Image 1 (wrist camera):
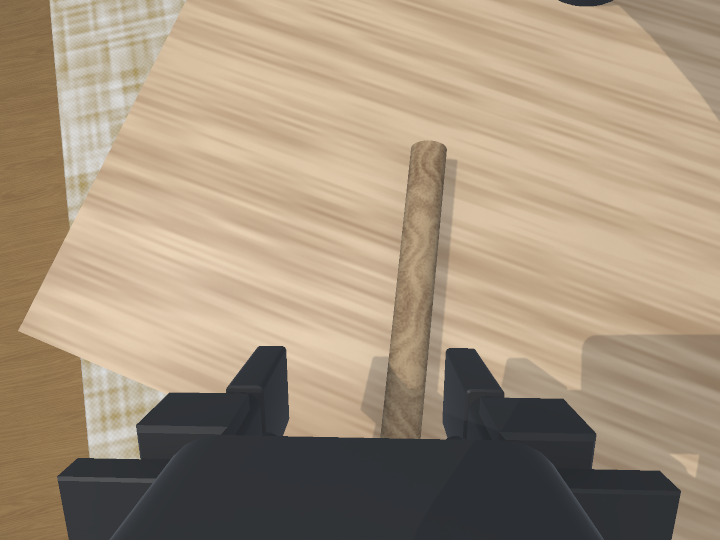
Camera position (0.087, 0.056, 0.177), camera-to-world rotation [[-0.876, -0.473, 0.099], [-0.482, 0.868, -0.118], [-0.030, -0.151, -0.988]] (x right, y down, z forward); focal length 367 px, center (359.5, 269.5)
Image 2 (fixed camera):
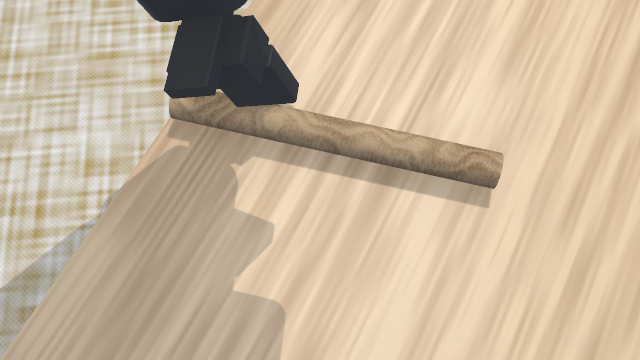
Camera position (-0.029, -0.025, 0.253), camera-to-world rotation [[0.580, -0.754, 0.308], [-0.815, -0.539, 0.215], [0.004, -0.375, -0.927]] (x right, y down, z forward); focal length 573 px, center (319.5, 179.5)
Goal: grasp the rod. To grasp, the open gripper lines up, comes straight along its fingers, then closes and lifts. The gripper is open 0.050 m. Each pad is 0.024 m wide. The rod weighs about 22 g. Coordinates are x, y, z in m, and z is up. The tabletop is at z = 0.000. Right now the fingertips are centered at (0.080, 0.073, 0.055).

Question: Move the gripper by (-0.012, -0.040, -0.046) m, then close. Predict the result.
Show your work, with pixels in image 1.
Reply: Open fingertips: (377, 301) and (487, 302)
Their height above the table: 0.009 m
Way in: clear.
The fingers overlap it by 0.013 m from their tips.
Width at the pads: 0.016 m
Once gripped, the pads press on it head-on.
Weight: about 22 g
Center of mass: (412, 310)
The pads can hold that.
Answer: It's held firmly, and lifts cleanly.

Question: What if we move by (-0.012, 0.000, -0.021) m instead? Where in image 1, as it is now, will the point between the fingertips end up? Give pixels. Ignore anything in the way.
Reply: (393, 392)
